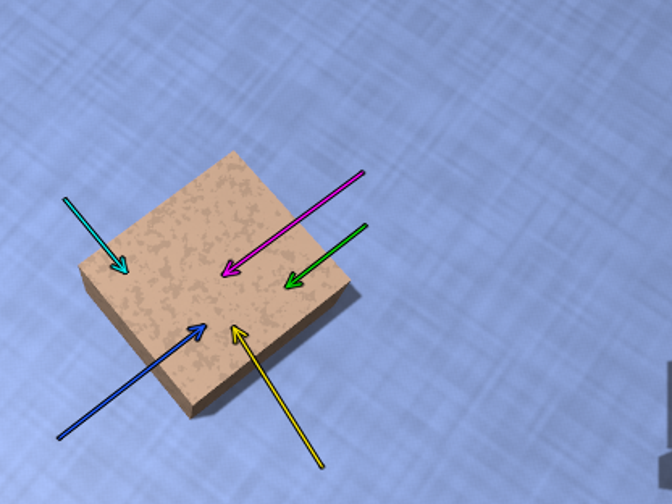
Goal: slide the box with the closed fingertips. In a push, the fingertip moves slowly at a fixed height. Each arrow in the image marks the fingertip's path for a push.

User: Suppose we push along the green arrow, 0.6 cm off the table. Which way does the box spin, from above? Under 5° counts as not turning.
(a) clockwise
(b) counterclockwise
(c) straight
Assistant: a
